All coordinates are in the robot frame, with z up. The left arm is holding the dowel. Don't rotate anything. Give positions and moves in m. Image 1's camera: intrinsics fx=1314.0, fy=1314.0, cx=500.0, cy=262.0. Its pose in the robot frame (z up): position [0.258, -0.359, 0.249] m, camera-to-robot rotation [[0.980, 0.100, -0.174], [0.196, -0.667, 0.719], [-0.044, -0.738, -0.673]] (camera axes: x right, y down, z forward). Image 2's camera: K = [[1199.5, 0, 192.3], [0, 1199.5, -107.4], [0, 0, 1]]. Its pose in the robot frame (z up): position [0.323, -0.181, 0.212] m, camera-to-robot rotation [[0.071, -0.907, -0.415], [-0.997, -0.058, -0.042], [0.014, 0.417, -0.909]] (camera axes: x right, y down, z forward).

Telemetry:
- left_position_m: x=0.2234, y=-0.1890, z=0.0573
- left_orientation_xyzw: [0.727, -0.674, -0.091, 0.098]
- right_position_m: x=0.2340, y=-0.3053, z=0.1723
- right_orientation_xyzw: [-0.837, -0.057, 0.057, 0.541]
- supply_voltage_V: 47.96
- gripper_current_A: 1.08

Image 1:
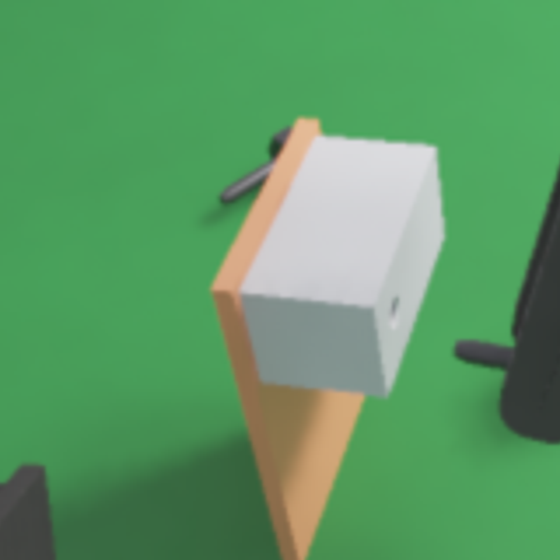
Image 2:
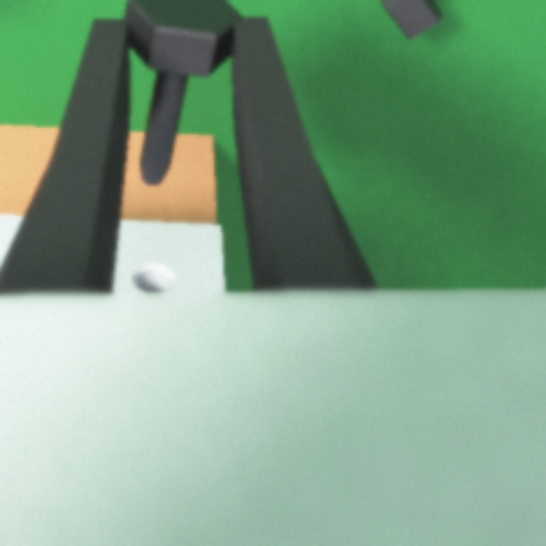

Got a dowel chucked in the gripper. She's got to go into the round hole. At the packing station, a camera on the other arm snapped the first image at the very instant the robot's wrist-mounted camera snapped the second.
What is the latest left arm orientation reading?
[0.727, -0.674, -0.091, 0.098]
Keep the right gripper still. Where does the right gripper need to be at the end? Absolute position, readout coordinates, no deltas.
x=0.2340, y=-0.3053, z=0.1723
